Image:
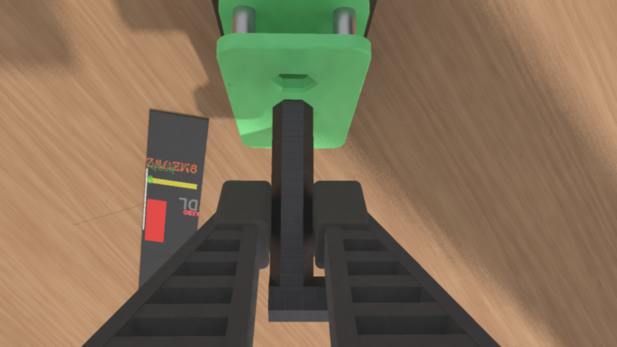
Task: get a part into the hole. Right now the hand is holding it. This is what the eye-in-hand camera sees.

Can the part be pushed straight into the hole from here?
Yes. It's lined up and straight, so slide it straight in.

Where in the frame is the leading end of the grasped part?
(293, 105)

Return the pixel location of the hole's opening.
(293, 83)

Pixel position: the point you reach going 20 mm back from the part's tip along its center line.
(292, 189)

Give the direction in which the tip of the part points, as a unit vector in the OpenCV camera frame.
[0.00, -0.97, 0.24]

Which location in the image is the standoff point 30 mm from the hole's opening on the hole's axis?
(292, 210)

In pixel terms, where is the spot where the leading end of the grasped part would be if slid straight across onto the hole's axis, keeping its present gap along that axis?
(293, 105)
